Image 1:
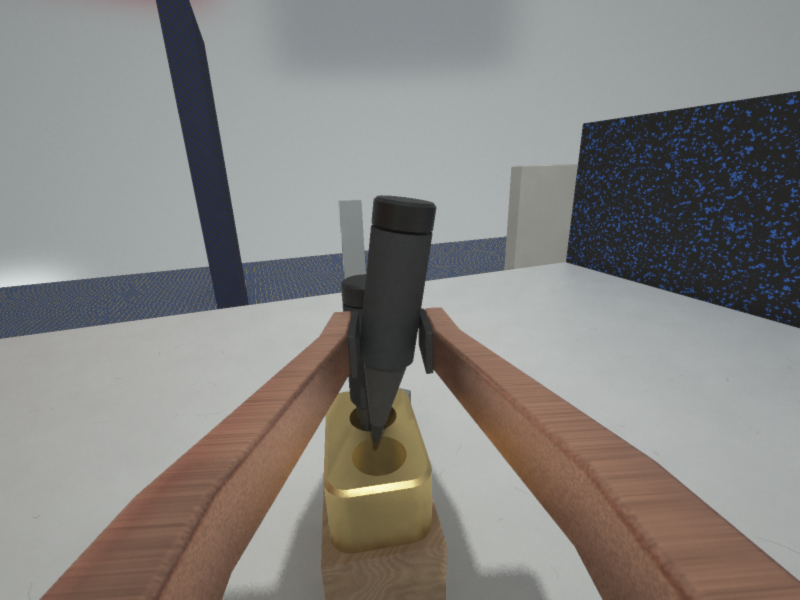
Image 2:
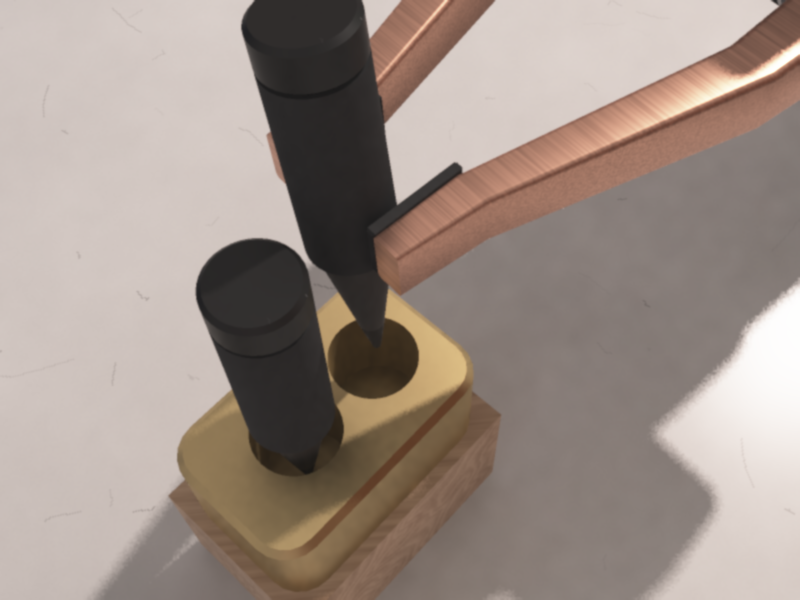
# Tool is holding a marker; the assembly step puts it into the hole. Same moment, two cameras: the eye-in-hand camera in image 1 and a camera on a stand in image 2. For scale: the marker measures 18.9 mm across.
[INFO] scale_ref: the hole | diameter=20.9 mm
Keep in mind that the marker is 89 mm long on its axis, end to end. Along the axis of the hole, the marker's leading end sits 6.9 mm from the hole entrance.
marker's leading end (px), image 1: (375, 441)
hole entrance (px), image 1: (379, 454)
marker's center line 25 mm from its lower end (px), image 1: (382, 384)
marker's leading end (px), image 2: (377, 344)
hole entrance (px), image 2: (373, 356)
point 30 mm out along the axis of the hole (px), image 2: (365, 289)
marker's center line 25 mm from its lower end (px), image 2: (361, 274)
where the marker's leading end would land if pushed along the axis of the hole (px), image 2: (378, 358)
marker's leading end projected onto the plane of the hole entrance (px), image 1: (376, 456)
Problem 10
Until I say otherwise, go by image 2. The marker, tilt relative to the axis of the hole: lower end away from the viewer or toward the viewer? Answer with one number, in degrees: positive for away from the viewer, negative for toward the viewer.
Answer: -7
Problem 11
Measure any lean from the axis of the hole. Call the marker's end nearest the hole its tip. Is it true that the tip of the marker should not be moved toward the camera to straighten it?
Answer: Yes
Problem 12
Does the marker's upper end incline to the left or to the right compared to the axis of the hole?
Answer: left
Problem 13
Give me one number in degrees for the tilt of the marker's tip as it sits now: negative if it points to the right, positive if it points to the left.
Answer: -4°
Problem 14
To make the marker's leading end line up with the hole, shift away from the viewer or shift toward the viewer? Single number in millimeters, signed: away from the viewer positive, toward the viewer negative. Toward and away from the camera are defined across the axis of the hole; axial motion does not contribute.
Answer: 0.5
